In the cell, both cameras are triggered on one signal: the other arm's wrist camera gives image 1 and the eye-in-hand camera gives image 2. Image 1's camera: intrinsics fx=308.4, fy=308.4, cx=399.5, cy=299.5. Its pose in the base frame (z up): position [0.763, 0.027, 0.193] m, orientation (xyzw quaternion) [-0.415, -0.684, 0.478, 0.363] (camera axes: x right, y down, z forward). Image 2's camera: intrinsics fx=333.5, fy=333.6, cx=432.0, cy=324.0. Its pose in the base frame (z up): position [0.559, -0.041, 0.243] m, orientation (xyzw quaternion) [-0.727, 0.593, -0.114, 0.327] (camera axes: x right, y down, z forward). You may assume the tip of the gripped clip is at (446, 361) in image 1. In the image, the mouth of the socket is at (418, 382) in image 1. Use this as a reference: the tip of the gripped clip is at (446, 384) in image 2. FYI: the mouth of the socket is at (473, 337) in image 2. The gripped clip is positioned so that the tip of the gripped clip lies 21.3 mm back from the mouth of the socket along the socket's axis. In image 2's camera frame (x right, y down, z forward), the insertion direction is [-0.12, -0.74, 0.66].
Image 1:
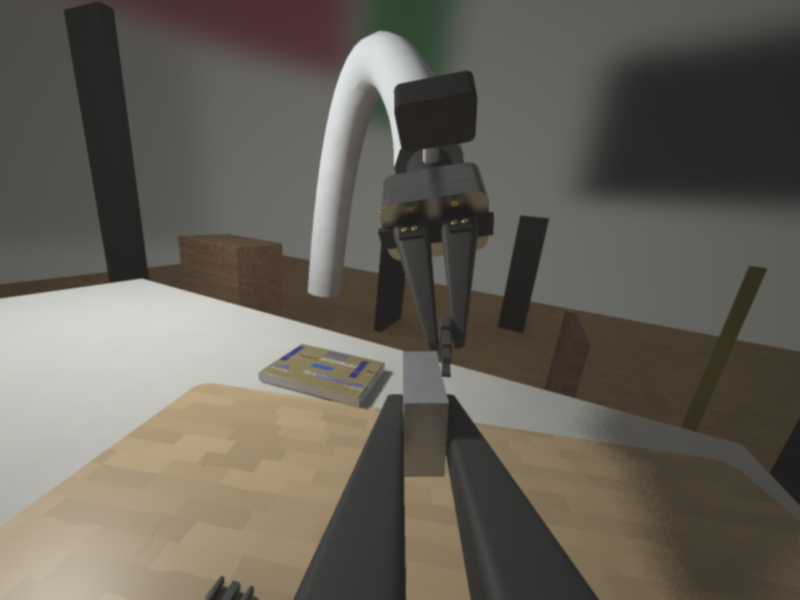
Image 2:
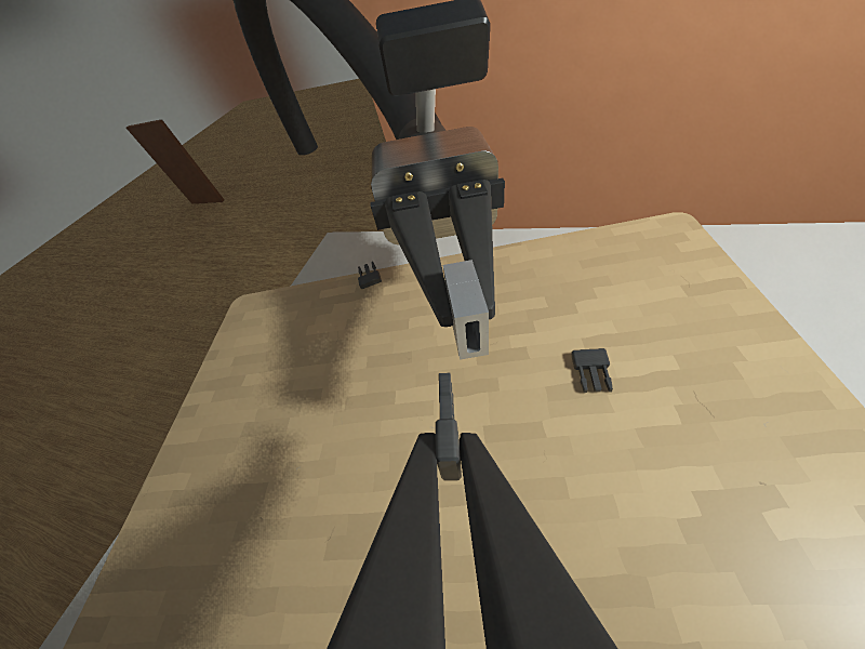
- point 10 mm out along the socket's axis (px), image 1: (417, 370)
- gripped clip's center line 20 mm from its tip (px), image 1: (445, 344)
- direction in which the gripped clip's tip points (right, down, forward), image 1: [-0.11, 0.28, -0.95]
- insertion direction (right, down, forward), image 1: [0.00, 0.30, -0.95]
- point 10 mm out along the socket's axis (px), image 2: (477, 355)
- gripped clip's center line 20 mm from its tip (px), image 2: (448, 431)
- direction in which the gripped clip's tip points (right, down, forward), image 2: [-0.01, -0.77, 0.64]
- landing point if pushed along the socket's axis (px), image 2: (439, 344)
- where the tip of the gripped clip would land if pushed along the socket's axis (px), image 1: (453, 384)
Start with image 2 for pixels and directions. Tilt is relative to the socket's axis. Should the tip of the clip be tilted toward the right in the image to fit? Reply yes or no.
no
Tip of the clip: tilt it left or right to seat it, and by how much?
Left by 7°
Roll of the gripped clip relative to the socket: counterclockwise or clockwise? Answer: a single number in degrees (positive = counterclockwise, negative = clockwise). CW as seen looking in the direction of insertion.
-1
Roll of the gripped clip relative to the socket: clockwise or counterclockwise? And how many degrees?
1° clockwise
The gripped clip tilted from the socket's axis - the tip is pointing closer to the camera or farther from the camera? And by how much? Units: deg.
1° closer
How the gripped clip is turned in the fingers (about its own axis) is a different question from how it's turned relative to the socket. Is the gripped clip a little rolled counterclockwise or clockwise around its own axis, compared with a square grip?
counterclockwise
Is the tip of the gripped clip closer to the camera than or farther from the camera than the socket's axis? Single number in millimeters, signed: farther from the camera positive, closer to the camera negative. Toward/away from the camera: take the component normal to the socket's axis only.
+0.1
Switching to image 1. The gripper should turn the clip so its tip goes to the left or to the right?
So the tip goes to the right.
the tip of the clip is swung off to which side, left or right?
left
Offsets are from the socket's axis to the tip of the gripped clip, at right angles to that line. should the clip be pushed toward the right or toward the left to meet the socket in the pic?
toward the left
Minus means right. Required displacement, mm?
15.1 mm
